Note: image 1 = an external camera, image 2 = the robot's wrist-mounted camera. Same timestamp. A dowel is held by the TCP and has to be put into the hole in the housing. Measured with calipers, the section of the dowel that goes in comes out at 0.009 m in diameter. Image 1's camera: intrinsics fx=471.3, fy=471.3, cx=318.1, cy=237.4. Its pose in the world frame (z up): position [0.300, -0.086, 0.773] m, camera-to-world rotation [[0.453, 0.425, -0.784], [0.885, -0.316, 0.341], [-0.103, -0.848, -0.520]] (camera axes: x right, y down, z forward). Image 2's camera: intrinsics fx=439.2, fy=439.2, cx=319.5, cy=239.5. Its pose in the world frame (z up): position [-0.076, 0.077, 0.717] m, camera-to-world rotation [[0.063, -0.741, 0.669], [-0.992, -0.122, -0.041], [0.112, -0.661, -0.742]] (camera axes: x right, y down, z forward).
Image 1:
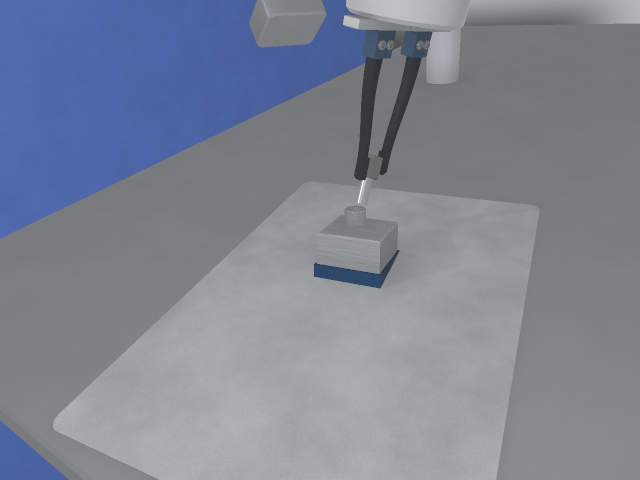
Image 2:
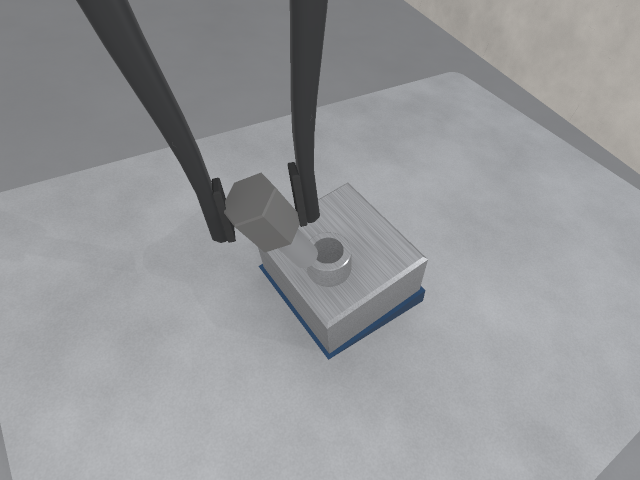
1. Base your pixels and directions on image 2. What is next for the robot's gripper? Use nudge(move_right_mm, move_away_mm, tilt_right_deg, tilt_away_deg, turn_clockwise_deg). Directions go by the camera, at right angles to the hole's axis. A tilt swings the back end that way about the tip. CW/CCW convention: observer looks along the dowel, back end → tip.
nudge(7.8, 2.5, 20, 5, 0)
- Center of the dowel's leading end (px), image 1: (361, 203)
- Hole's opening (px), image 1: (355, 208)
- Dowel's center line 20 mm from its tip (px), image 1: (367, 178)
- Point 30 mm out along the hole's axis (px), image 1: (355, 169)
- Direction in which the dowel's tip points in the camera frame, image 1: [-0.22, 0.97, 0.09]
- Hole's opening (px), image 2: (328, 250)
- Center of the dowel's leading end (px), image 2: (305, 255)
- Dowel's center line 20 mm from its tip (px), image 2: (277, 228)
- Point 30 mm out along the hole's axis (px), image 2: (324, 192)
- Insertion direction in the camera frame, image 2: [0.05, 0.57, 0.82]
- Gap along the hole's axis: 1.8 mm
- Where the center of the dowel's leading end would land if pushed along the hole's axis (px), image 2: (305, 258)
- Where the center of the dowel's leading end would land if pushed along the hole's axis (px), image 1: (361, 205)
